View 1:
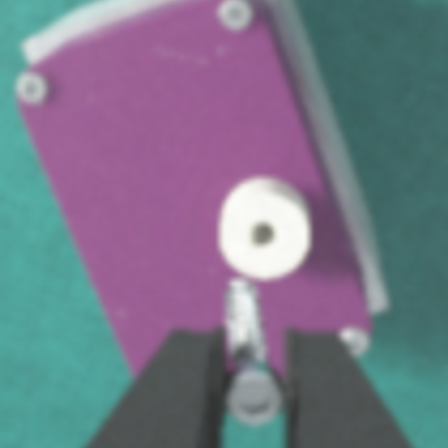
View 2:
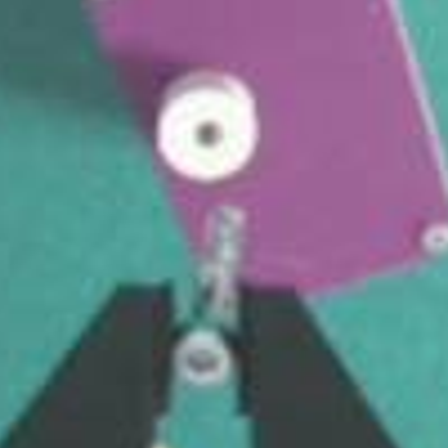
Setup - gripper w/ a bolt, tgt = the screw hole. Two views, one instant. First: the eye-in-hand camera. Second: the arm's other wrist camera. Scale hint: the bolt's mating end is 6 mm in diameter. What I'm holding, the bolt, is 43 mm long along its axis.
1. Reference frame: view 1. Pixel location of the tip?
(241, 293)
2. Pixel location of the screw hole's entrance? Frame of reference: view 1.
(264, 236)
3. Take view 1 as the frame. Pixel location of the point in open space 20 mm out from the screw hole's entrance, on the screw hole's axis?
(260, 268)
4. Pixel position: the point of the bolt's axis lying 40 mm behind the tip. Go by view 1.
(253, 391)
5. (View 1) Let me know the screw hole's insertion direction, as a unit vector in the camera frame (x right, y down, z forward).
[0.02, -0.27, 0.96]
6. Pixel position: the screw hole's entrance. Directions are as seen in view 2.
(206, 134)
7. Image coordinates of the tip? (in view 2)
(225, 218)
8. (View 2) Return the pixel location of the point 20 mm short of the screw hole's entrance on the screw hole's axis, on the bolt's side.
(207, 178)
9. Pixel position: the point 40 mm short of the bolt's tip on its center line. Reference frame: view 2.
(204, 347)
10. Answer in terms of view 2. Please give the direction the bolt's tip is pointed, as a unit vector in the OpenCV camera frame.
[0.08, -0.40, 0.91]
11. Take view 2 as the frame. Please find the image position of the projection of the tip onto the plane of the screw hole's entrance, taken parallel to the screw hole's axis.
(222, 137)
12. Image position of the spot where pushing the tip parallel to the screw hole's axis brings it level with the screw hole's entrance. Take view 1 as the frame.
(249, 232)
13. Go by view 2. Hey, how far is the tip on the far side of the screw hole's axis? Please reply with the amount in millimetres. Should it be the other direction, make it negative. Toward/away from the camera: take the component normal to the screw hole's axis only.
0.8
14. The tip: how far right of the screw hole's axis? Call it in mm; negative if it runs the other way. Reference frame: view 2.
3.1
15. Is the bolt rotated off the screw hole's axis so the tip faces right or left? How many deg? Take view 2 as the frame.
Right, 6°
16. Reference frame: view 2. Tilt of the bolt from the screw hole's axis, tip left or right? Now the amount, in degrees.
Right, 6°
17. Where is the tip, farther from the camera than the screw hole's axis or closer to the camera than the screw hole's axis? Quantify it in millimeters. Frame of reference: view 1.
Closer, 0.4 mm
